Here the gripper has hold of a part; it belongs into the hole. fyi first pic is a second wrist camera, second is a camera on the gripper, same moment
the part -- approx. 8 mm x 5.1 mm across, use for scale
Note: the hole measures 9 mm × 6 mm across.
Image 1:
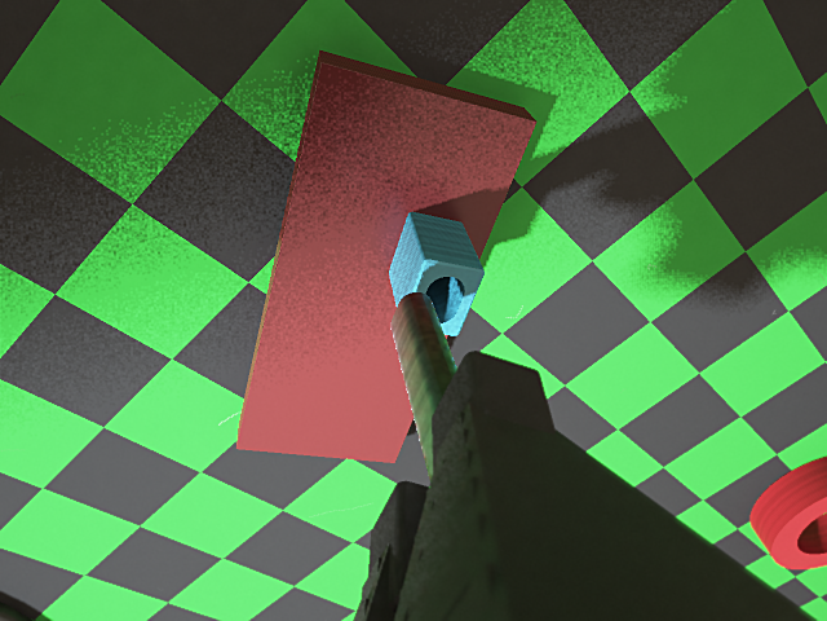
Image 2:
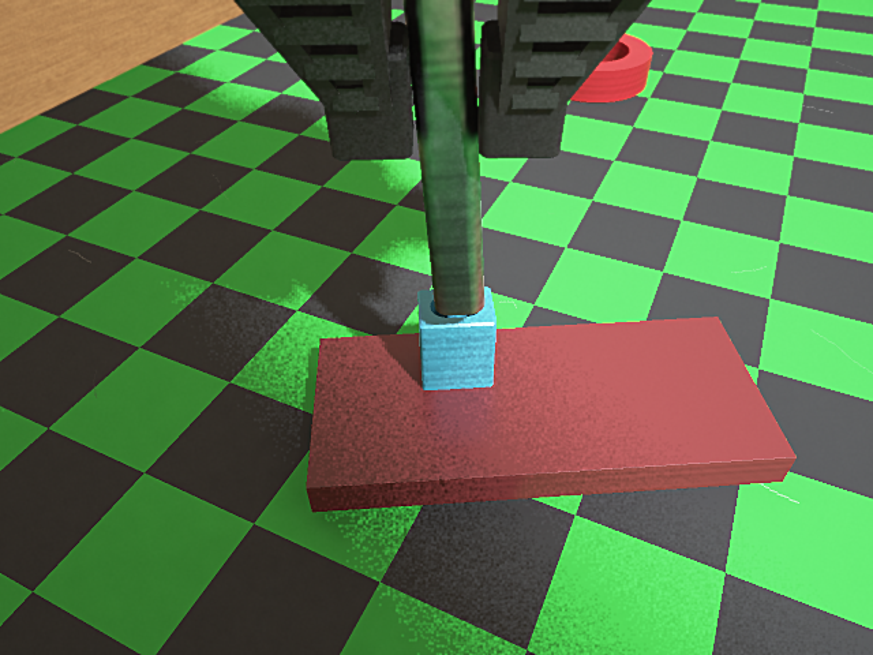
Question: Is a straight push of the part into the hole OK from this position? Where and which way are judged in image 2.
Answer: Not yet. Tilt the part's back end 3° right, pivoting on its leading end. Roll it 4° counterclockwise, as seen from its back end. Shift the part 1 mm left and 6 mm to the far side. Then guide it straight in.
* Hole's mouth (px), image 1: (442, 300)
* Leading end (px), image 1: (411, 315)
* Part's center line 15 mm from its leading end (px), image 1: (431, 380)
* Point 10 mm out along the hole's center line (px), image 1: (455, 341)
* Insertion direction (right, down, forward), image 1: [-0.15, -0.57, 0.80]
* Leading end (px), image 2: (459, 304)
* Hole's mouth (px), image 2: (456, 305)
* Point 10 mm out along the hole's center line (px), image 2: (456, 258)
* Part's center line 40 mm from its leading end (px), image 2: (442, 52)
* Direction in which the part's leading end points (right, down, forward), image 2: [0.07, 0.74, 0.67]
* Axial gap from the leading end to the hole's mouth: 5 mm
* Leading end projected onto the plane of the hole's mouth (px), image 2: (459, 328)
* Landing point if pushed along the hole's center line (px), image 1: (406, 294)
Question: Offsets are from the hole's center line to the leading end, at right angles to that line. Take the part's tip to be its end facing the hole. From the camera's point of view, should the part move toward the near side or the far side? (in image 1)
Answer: Toward the far side.
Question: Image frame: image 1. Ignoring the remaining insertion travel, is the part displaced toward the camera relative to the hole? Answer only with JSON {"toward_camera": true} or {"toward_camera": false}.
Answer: {"toward_camera": true}
